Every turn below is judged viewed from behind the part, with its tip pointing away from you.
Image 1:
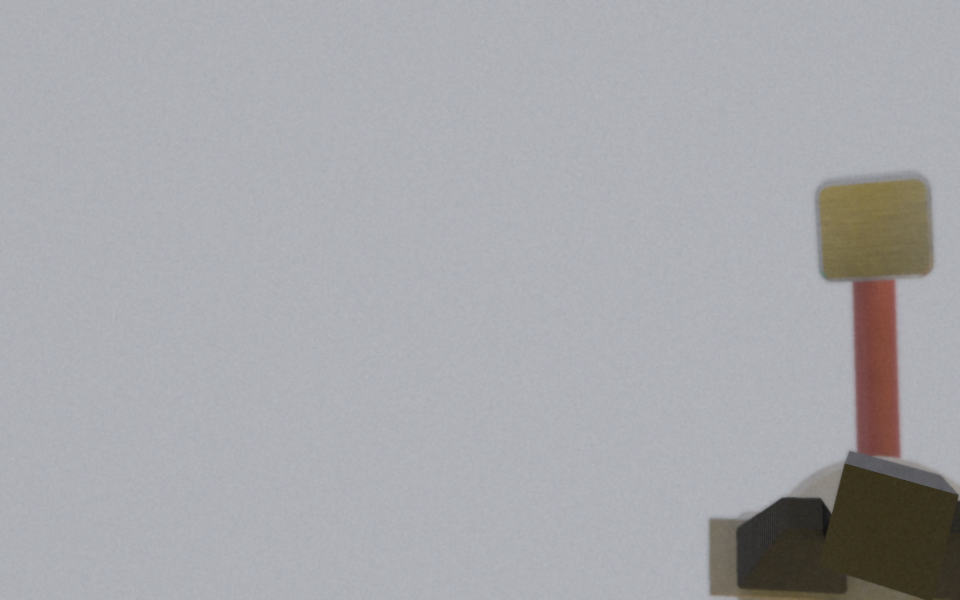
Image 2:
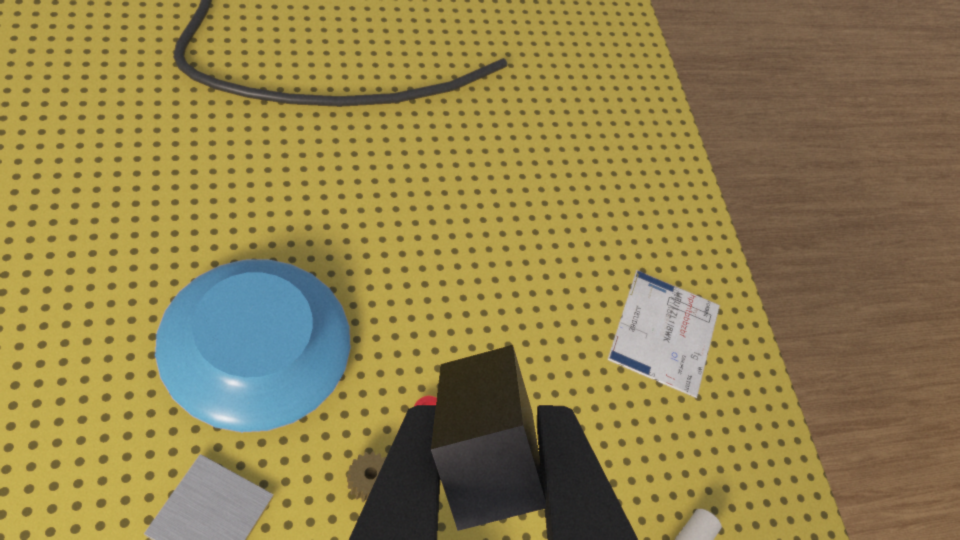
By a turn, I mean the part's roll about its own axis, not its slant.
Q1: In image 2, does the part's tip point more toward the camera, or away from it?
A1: Away
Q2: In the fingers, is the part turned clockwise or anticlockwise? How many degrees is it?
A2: 16° anticlockwise
